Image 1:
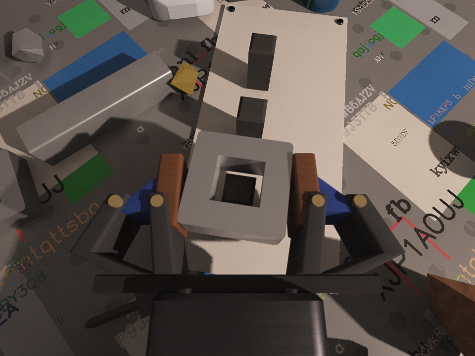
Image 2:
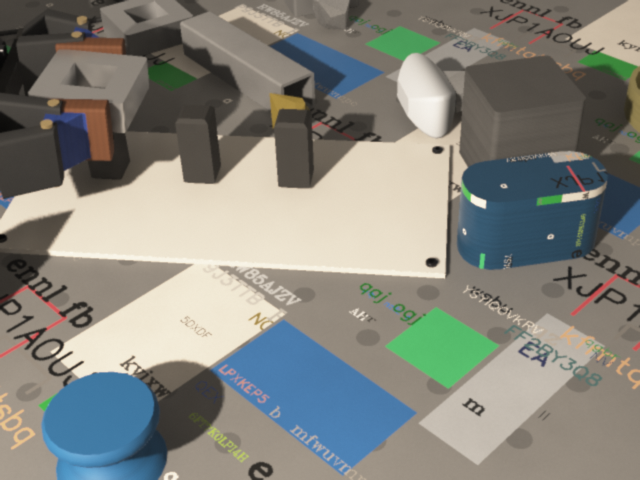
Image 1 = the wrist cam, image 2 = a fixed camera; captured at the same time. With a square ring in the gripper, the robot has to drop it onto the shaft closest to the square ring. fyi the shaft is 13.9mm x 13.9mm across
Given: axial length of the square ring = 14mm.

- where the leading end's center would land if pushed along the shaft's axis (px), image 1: (238,193)
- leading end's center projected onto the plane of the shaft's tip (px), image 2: (93,107)
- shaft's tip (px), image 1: (239,188)
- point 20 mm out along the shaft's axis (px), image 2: (90,66)
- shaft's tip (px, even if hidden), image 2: (98,108)
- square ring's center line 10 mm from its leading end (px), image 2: (90,84)
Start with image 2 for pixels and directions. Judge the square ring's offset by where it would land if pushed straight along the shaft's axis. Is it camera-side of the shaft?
No.
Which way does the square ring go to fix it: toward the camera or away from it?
Toward the camera, 0.9 mm.
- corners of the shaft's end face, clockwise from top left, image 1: (229,175), (252,179), (249,202), (224,198)
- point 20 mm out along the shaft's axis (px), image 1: (239,173)
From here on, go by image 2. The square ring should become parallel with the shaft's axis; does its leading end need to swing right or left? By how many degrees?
right, 4°
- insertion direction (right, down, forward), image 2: [0.03, 0.78, 0.63]
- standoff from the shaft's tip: 1.6 mm
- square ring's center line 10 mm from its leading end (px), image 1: (238,184)
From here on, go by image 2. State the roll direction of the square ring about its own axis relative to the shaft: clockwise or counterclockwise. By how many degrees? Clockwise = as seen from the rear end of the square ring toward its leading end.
0°
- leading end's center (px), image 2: (93,104)
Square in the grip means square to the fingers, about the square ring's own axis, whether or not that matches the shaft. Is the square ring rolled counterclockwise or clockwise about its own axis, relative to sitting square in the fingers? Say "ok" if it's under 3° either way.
clockwise
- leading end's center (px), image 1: (238,192)
